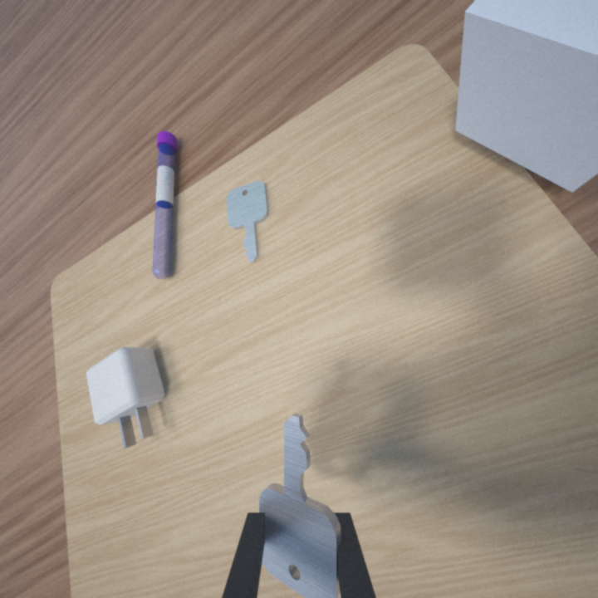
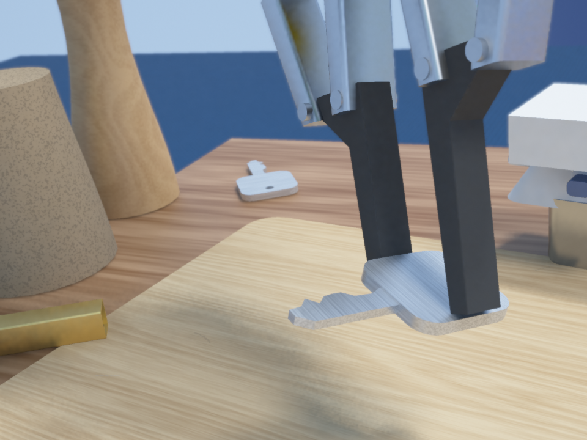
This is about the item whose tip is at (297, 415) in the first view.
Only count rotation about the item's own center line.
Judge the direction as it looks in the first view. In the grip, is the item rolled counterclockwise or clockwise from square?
Clockwise
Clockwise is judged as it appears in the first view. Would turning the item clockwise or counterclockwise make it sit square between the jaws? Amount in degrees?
Counterclockwise, 32°
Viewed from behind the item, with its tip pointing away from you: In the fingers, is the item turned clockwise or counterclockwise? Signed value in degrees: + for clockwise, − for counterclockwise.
-32
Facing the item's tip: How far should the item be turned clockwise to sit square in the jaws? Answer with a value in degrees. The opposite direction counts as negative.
-32
